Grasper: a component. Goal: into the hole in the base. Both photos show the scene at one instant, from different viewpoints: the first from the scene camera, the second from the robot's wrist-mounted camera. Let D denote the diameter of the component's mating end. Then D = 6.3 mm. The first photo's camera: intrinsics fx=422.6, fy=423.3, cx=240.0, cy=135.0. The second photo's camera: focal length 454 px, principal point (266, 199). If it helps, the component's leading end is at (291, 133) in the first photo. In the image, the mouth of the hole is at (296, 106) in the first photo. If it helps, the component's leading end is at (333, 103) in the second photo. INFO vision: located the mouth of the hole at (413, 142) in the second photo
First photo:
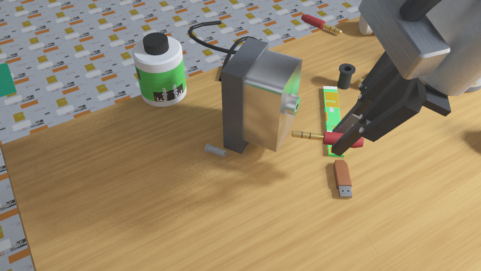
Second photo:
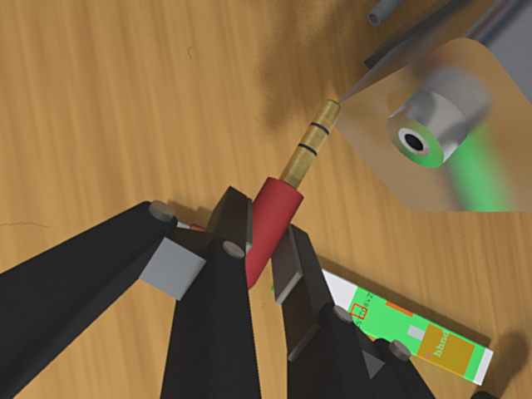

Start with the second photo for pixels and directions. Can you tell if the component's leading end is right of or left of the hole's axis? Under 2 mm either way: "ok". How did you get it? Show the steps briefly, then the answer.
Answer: Tip at (333, 103), hole at (413, 142)
Gap along the axis ≈ 4.4 mm
Pushed straight in, it lands at (343, 94)
Its miss has a component of 83.4 px left
Scale that way ≈ 3.4 px/mm
Offset = 83.4 / 3.4 = 24.5 mm
So: left
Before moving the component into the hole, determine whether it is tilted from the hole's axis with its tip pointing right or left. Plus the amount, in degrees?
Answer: left, 15°
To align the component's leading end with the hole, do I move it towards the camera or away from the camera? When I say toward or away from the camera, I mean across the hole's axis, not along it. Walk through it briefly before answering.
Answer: The second photo: tip at (333, 103), hole at (413, 142)
The first photo: tip at (291, 133), hole at (296, 106)
Let g be the gap along the axis, d the offset away from the second photo's camera, and s the offset to the right in the second photo
s ≈ -24.5 mm
In the second photo it looks 6.9 mm out along the axis: 0.88 g + 0.48 d + 0.05 s = 6.9
In the first photo it looks 25.2 mm across the axis (down is positive): 0.57 d - 0.82 s = 25.2
Solving: g = 4.3 mm, d = 9.0 mm
So: towards
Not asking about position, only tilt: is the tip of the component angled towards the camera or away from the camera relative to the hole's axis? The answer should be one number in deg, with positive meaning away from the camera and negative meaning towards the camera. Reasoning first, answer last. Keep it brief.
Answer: If it were straight, the component would be seen about 64° from end-on
It's seen about 67° from end-on
Its back end leans 67 - 64 = 3° away from the camera, so its tip points towards the camera
So: -3
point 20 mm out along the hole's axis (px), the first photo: (317, 113)
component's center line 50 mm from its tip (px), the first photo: (345, 140)
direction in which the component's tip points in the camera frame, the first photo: [-0.99, -0.13, 0.11]
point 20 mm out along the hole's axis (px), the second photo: (367, 190)
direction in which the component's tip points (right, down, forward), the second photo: [0.50, -0.86, 0.15]
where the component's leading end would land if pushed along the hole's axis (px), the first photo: (287, 132)
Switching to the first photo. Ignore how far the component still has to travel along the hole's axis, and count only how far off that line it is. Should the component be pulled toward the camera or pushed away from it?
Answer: pushed
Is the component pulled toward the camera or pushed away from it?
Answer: pulled
